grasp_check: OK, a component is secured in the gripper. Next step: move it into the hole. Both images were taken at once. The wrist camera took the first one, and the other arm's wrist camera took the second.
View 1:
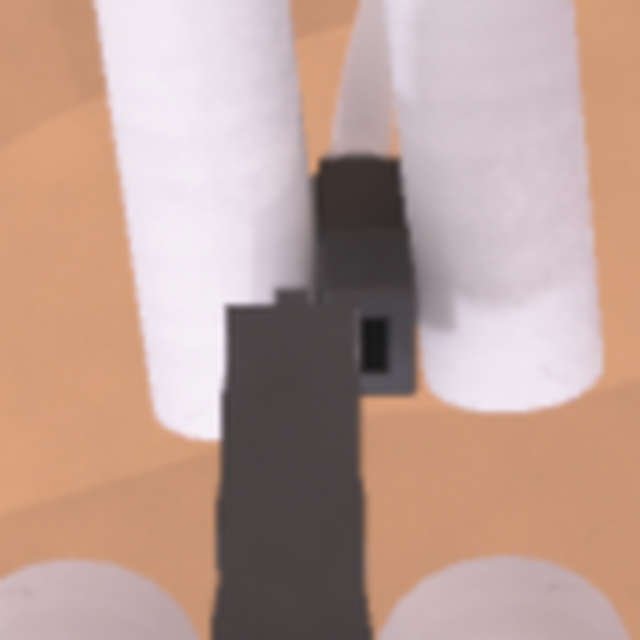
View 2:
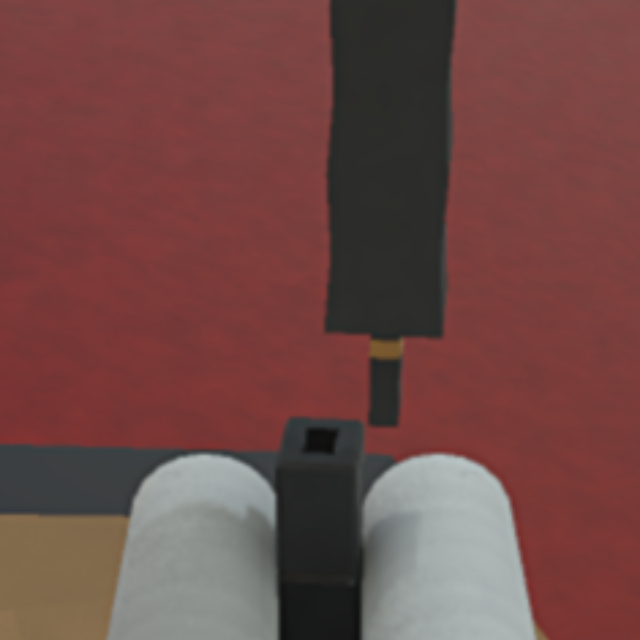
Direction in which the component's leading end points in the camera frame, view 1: [0.03, -0.42, 0.91]
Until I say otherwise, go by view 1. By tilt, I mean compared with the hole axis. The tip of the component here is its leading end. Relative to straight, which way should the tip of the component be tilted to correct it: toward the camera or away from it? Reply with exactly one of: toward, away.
away
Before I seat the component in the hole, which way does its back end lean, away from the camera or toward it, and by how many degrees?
Away from the camera, by 5 degrees.
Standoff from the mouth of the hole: 5 mm
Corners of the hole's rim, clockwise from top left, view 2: [307, 426], [338, 427], [334, 453], [301, 452]
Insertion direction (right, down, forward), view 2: [0.00, 0.93, 0.37]
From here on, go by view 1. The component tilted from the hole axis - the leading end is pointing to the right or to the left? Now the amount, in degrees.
1° right
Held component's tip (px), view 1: [291, 312]
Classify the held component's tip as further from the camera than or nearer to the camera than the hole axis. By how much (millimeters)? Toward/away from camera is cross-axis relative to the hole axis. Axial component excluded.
5 mm nearer
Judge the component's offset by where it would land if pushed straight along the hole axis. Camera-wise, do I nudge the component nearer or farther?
farther
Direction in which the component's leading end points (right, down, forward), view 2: [-0.02, 0.96, 0.30]
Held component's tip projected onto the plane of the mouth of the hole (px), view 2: [383, 473]
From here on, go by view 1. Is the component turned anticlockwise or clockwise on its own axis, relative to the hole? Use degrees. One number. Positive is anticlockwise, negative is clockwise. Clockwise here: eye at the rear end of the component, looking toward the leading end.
0
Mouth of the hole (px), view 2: [320, 439]
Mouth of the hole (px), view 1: [370, 345]
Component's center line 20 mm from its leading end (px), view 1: [291, 488]
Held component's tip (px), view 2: [384, 417]
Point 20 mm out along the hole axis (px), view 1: [382, 495]
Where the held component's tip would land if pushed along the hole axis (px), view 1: [291, 282]
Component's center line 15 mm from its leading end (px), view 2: [390, 211]
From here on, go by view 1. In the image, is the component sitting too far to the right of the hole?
No
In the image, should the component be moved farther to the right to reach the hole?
Yes
